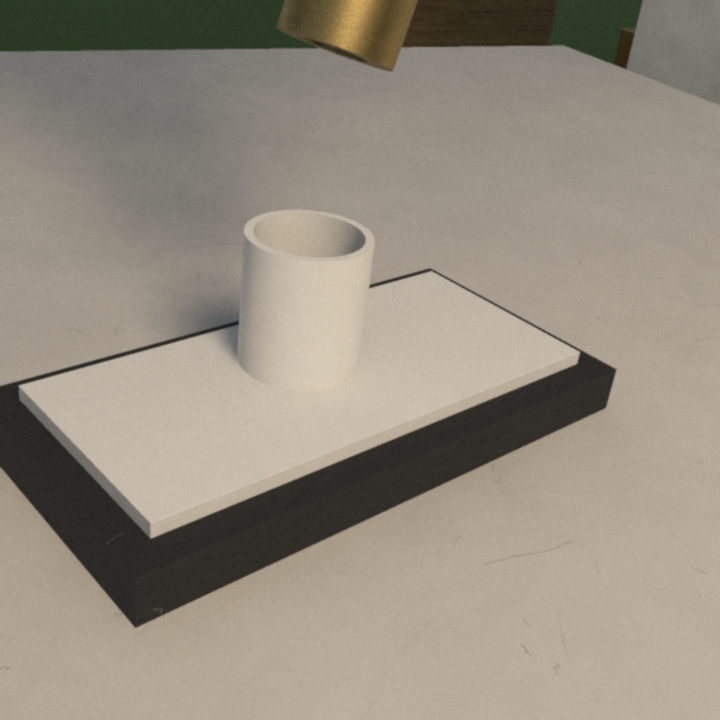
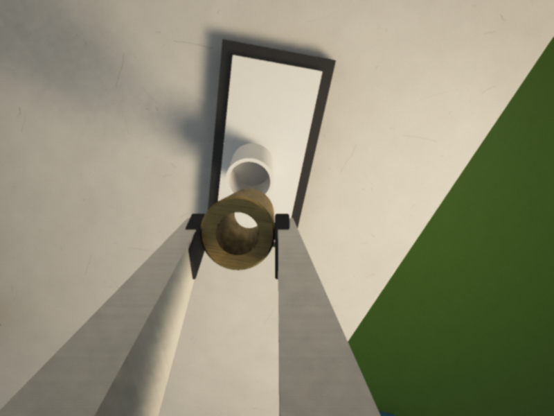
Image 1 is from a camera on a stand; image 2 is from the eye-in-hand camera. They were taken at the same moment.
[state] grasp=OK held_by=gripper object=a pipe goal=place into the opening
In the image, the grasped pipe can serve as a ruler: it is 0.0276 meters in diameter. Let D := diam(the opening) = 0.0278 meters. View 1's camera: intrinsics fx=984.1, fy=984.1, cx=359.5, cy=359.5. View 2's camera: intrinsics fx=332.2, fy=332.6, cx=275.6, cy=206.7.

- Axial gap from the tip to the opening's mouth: 45.4 mm
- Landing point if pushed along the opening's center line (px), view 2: (253, 182)
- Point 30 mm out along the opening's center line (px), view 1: (320, 114)
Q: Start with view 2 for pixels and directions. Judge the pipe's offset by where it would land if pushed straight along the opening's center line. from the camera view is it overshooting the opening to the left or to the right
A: to the right
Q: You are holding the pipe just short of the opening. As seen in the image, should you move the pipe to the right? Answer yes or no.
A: No
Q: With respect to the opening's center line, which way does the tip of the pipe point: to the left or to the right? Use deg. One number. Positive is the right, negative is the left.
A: 3
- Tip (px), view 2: (249, 213)
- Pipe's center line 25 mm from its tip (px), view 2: (245, 220)
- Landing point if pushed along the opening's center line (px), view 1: (317, 238)
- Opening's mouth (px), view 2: (249, 181)
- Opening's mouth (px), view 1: (309, 234)
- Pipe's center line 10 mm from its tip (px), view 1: (349, 5)
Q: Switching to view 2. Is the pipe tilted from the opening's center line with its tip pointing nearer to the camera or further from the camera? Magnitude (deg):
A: 20° further
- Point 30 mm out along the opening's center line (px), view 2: (246, 200)
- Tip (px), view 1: (335, 49)
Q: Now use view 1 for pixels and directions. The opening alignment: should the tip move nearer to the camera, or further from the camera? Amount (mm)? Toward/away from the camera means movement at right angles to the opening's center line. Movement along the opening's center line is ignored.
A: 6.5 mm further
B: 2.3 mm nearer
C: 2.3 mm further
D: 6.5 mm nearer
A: C
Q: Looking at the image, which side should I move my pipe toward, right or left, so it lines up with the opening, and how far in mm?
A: Left, 1.9 mm
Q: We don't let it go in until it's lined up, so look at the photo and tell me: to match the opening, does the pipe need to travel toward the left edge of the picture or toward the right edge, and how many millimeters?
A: Toward the left edge, 1.9 mm
